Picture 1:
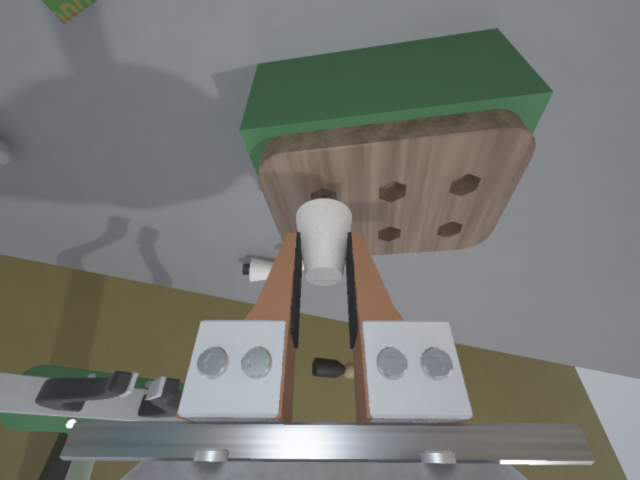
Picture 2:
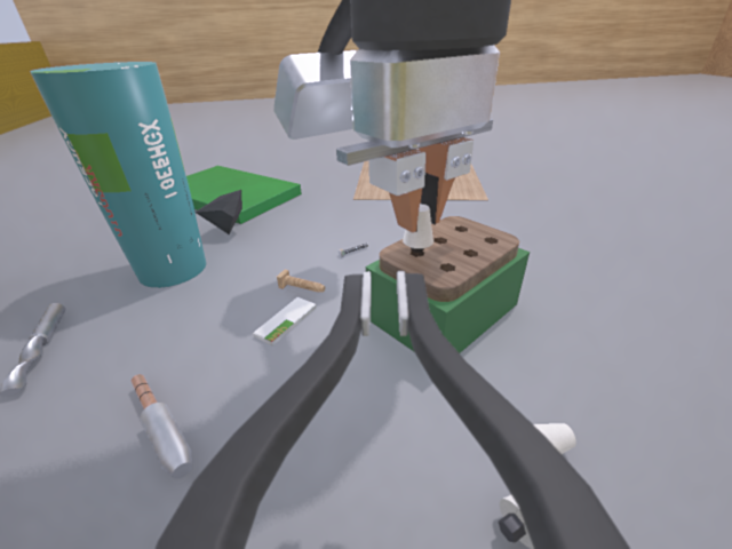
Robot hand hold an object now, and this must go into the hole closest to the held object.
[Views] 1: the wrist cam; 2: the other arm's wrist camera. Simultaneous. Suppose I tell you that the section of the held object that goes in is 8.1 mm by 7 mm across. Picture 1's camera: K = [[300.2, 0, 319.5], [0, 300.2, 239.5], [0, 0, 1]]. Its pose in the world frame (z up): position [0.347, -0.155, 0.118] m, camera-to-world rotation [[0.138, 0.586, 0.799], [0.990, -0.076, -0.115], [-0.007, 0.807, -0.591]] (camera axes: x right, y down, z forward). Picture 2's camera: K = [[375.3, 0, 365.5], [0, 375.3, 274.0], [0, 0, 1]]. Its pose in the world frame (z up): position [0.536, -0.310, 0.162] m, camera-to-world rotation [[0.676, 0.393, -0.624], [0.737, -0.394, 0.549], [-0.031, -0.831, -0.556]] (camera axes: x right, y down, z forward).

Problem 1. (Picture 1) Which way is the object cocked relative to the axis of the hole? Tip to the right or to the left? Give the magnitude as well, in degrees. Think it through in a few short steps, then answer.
Tip at (323, 204)
20 mm back along its center line: (324, 258)
If it were straight, that would be at (324, 258)
The difference has a component of 0.0 px to the left
At about 3.65 px/mm, that's 0.0 / 3.65 = 0.0 mm
Its back end leans asin(0.0 / 20) = 0° that way
Answer: 0°
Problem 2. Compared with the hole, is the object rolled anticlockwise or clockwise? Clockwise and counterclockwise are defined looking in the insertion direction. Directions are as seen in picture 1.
clockwise
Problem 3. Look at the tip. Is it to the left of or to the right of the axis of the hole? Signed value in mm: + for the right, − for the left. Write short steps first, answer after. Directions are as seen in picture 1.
Tip at (323, 204), hole at (323, 198)
Gap along the axis ≈ 2.4 mm
Pushed straight in, it lands at (323, 198)
Its miss has a component of 0.1 px to the left
Scale that way ≈ 3.15 px/mm
Offset = 0.1 / 3.15 = 0.0 mm
Answer: 0.0
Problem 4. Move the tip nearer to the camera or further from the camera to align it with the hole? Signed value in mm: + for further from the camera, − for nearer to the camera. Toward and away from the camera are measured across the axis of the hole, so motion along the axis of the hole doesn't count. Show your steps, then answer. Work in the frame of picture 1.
Picture 1: tip at (323, 204), hole at (323, 198)
Picture 2: tip at (417, 249), hole at (417, 253)
Let g be the gap along the axis, d the offset away from picture 1's camera, and s the offset to the right in picture 1
s ≈ 0.0 mm
In picture 1 it looks 1.8 mm out along the axis: 0.72 g + 0.7 d = 1.8
In picture 2 it looks 2.0 mm out along the axis: 0.86 g - 0.37 d + 0.35 s = 2.0
Solving: g = 2.4 mm, d = 0.1 mm
Answer: -0.1
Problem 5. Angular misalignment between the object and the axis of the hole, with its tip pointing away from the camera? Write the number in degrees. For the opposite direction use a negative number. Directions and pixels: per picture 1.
0
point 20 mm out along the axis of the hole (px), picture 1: (324, 250)
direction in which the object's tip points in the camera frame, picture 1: [0.01, -0.81, 0.59]
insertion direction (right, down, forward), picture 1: [0.01, -0.81, 0.59]
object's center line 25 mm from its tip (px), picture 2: (419, 209)
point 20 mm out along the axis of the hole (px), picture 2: (418, 221)
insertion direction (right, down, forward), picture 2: [0.03, 0.83, 0.56]
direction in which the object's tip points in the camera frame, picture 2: [0.03, 0.83, 0.56]
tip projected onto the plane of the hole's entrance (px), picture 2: (417, 253)
